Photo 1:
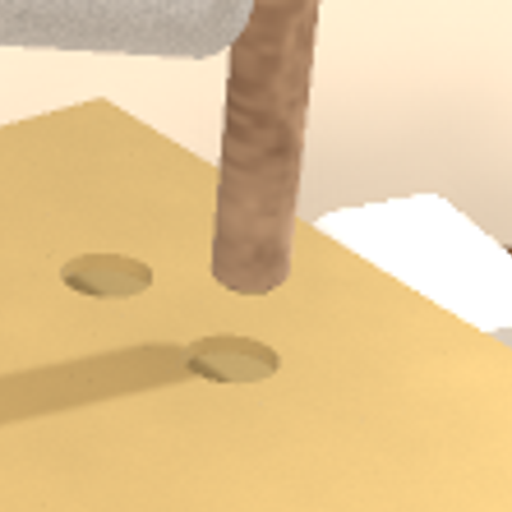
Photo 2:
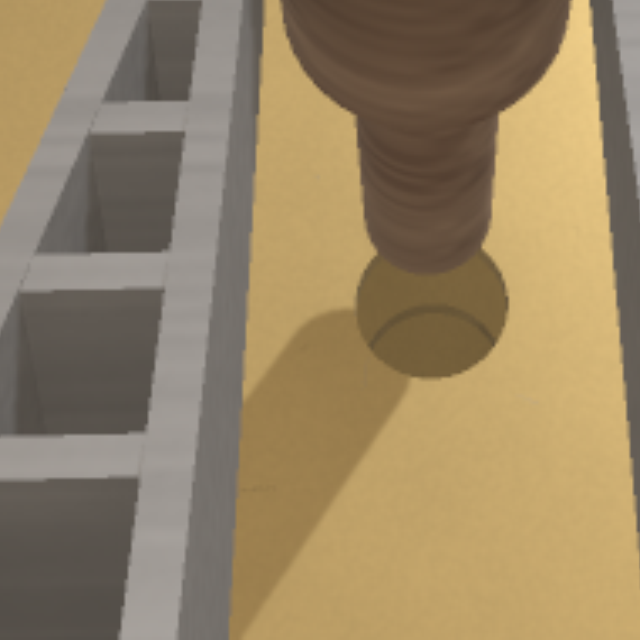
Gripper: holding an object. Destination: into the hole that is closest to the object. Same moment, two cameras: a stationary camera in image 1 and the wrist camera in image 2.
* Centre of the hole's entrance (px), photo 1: (230, 359)
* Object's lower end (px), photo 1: (249, 276)
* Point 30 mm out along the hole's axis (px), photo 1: (253, 160)
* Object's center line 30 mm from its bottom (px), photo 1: (269, 76)
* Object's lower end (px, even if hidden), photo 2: (427, 216)
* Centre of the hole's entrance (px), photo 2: (431, 303)
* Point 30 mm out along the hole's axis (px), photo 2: (429, 179)
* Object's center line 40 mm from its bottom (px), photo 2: (426, 44)
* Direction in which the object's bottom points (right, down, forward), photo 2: [-0.03, 0.47, 0.88]
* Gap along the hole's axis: 0.0110 m
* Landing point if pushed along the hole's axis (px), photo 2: (428, 259)
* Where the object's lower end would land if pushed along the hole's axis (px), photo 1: (241, 346)
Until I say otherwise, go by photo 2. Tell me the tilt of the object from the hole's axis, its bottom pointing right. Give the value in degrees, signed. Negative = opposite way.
0
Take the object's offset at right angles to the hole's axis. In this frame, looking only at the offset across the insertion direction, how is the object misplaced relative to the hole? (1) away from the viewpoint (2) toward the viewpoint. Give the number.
1
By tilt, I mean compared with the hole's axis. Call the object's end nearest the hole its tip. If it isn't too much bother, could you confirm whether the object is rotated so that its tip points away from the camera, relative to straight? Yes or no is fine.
Yes
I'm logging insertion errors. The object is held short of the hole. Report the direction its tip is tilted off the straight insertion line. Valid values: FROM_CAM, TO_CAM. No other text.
FROM_CAM
